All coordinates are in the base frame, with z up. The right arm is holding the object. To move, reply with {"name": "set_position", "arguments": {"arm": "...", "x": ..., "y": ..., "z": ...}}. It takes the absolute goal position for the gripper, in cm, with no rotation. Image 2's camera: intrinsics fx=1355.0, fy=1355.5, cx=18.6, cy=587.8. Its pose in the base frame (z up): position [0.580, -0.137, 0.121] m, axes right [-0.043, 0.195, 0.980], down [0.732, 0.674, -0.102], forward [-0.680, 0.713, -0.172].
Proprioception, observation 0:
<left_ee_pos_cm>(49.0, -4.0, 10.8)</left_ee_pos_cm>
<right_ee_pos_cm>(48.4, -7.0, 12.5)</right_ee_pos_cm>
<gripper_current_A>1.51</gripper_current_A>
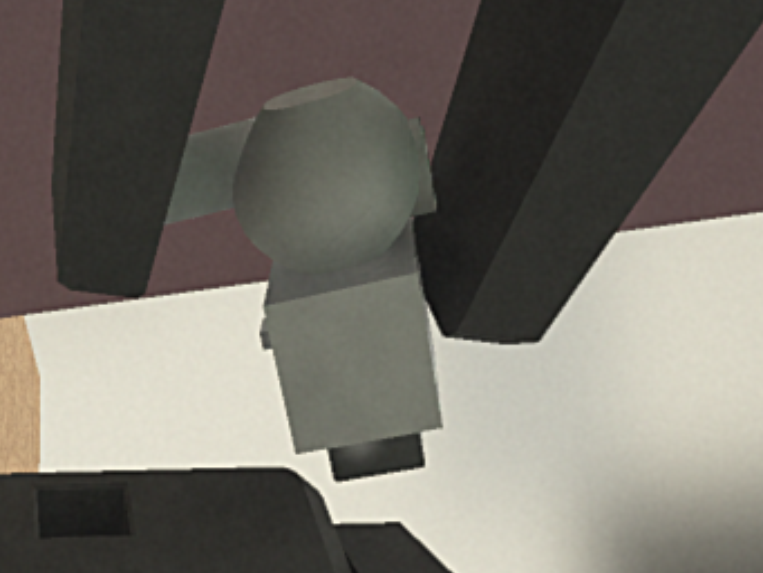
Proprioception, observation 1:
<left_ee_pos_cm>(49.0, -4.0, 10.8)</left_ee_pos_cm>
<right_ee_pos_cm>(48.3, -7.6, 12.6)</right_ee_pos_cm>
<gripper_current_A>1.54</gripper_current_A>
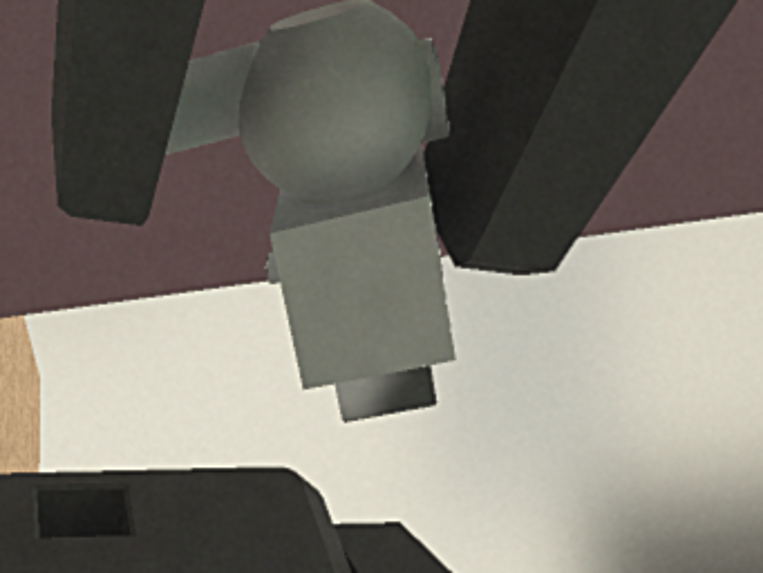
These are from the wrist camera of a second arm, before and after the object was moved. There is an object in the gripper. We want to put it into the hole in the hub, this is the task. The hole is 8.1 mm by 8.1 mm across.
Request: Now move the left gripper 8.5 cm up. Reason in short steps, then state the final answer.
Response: Now at (49.0, -4.0, 10.8)
Move by (0.0, 0.0, 8.5)
x: 49.0 + 0.0 = 49.0
y: -4.0 + 0.0 = -4.0
z: 10.8 + 8.5 = 19.3
Final answer: {"name": "set_position", "arguments": {"arm": "left", "x": 49.0, "y": -4.0, "z": 19.3}}
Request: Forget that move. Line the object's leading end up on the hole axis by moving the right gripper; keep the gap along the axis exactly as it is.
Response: {"name": "set_position", "arguments": {"arm": "right", "x": 48.5, "y": -8.1, "z": 10.0}}
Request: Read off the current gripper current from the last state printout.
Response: 1.54 A
